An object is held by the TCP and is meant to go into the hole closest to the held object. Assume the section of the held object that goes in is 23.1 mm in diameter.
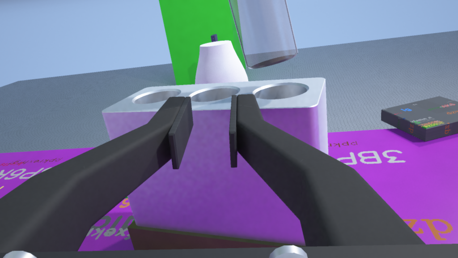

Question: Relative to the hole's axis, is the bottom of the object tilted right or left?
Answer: Right
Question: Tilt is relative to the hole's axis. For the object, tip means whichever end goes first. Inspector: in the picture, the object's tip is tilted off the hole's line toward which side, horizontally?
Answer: Right
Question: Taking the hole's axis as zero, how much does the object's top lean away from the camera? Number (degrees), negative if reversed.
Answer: 4
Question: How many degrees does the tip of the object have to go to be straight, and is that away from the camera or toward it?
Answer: 4°, away from the camera
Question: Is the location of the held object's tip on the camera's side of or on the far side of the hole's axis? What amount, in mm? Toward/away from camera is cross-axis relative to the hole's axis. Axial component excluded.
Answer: 0.8 mm to the far side
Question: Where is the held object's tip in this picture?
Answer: [272, 61]
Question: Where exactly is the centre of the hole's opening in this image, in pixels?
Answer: [280, 90]
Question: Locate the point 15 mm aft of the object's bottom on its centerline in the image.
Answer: [263, 27]
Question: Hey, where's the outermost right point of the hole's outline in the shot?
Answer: [306, 87]
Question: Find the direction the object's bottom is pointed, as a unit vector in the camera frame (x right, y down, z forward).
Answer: [0.28, 0.92, 0.28]
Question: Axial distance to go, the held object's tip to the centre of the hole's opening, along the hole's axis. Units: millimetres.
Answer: 13.1 mm
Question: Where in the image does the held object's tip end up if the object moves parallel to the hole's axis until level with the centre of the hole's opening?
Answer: [275, 90]
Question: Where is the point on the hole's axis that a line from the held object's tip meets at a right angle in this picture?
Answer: [277, 61]
